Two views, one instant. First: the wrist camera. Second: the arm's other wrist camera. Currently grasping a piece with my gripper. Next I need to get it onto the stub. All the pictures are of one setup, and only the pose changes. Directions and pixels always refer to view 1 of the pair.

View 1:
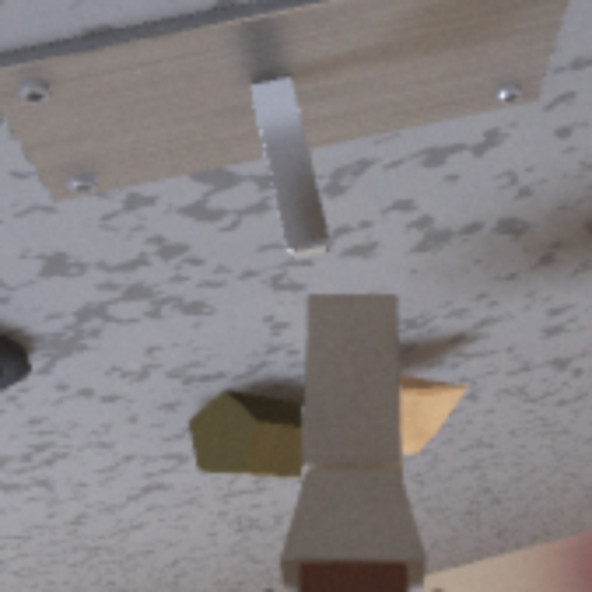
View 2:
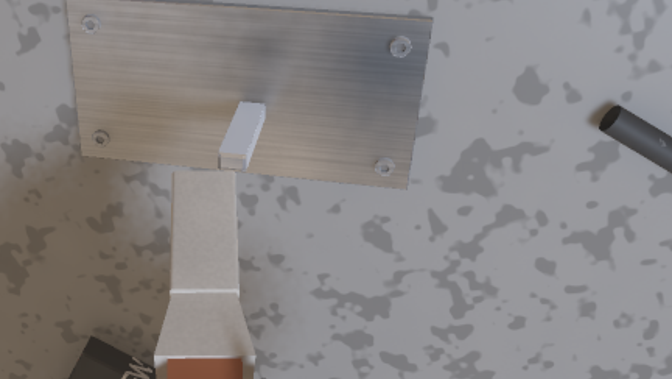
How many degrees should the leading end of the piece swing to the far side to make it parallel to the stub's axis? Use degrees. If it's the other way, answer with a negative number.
-22
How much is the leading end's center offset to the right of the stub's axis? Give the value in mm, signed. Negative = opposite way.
3.3
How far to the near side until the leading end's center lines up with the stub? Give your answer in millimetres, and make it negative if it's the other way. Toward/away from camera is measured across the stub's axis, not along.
0.2
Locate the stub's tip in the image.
[310, 251]
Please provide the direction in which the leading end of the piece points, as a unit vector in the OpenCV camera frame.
[-0.01, -0.81, 0.58]

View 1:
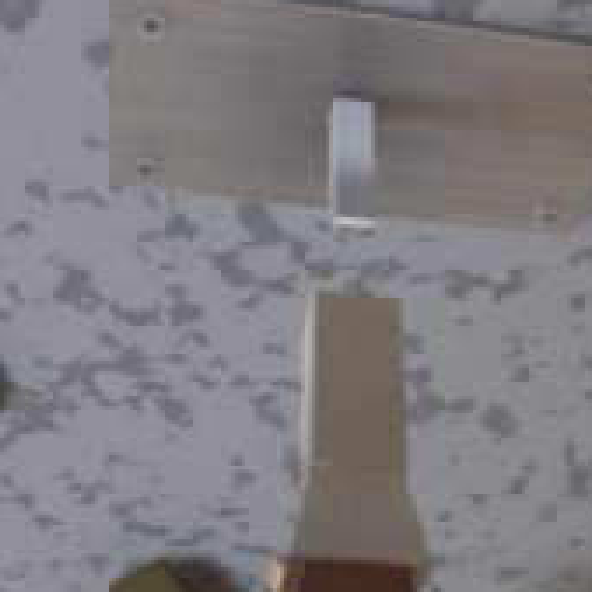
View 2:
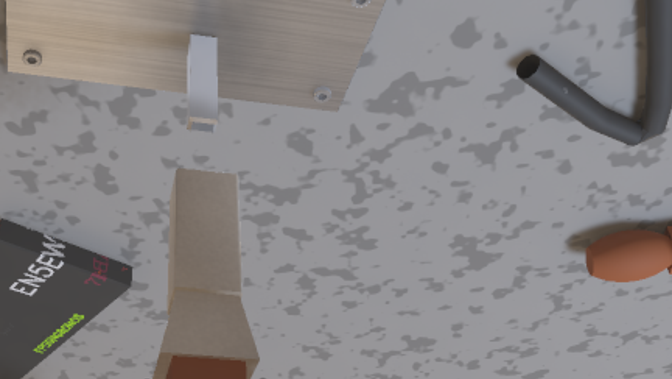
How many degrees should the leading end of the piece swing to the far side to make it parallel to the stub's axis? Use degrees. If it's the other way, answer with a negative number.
0
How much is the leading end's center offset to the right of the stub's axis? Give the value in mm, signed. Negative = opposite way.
-0.2
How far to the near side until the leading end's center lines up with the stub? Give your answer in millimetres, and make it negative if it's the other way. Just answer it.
0.0
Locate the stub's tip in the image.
[352, 230]
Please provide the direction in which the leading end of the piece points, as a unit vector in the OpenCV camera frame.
[-0.01, -0.81, 0.58]

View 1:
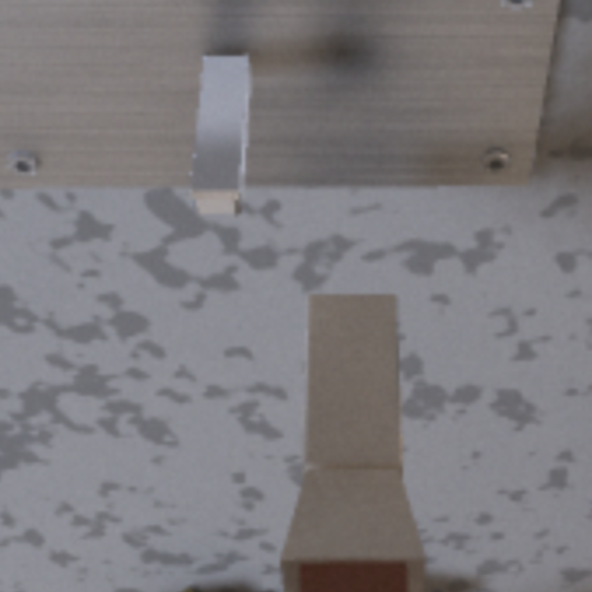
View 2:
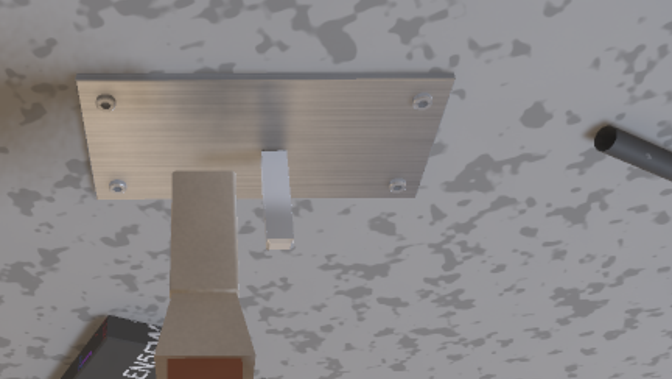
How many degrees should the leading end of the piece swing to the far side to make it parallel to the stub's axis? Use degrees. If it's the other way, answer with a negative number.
0
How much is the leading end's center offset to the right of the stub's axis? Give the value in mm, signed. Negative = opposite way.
16.6
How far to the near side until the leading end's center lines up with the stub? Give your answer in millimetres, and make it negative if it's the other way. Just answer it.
18.4
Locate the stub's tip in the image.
[215, 206]
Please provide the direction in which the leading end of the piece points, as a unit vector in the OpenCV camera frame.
[-0.01, -0.81, 0.58]

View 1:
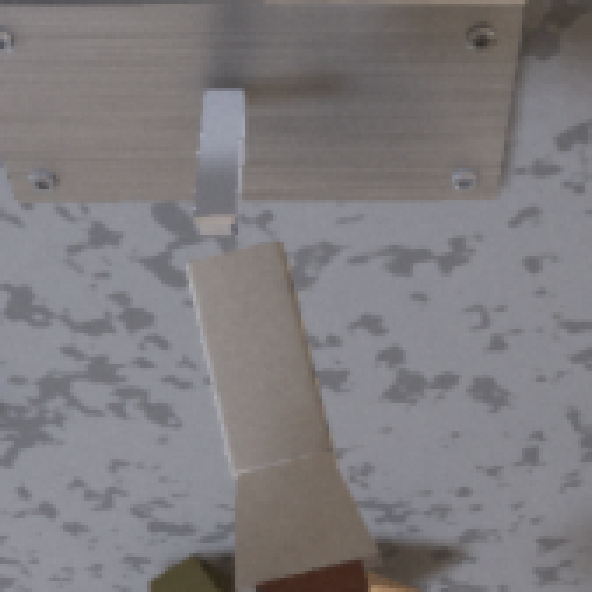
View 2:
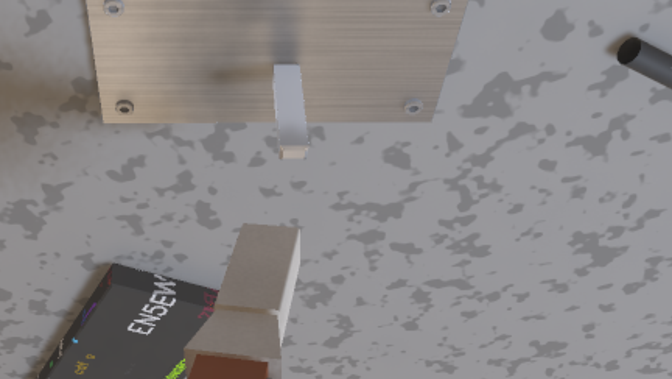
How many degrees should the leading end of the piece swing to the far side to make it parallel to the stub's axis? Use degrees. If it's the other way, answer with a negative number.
16
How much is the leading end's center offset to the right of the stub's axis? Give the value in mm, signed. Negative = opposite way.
3.1
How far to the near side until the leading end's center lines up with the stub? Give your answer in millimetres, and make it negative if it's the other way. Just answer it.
-10.5
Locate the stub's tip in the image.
[215, 229]
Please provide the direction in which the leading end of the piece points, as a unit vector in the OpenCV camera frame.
[-0.24, -0.93, 0.27]

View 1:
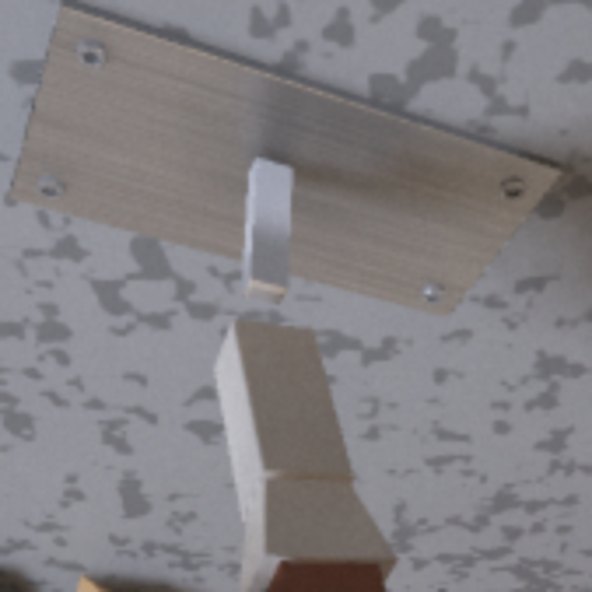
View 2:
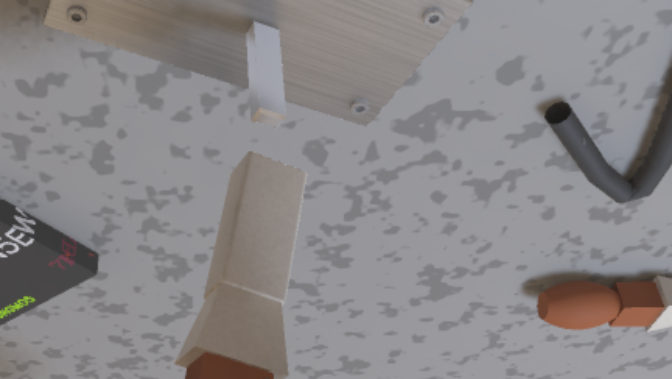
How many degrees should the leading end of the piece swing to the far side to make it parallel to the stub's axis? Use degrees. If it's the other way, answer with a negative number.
-8
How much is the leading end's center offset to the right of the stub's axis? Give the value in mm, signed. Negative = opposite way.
0.3
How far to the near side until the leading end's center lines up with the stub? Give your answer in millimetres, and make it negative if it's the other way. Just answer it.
-2.0
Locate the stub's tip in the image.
[264, 295]
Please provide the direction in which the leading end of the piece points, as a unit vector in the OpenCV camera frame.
[-0.21, -0.72, 0.66]

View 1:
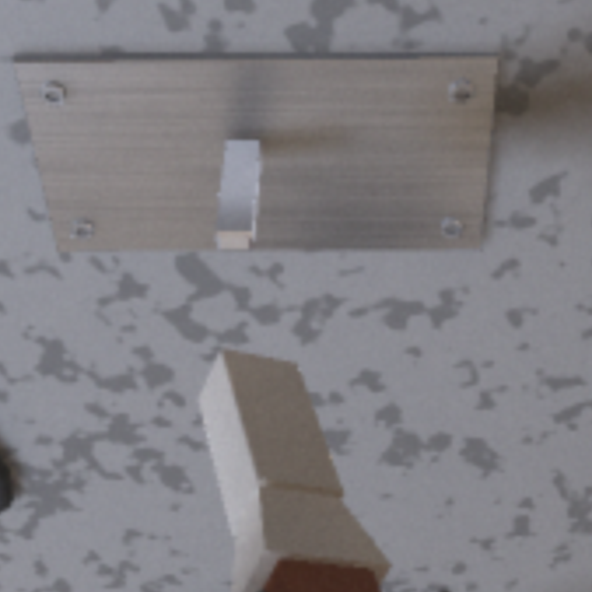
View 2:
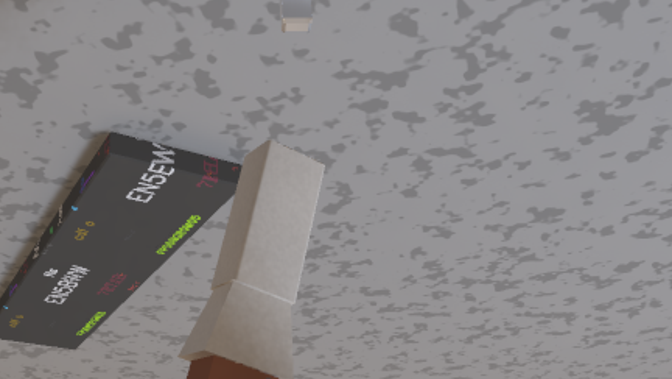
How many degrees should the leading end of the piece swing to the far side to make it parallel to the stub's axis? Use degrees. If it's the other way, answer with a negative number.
-8
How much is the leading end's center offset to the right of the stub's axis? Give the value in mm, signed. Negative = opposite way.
3.7
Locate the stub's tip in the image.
[234, 242]
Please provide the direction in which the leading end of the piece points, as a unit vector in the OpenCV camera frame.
[-0.26, -0.62, 0.74]
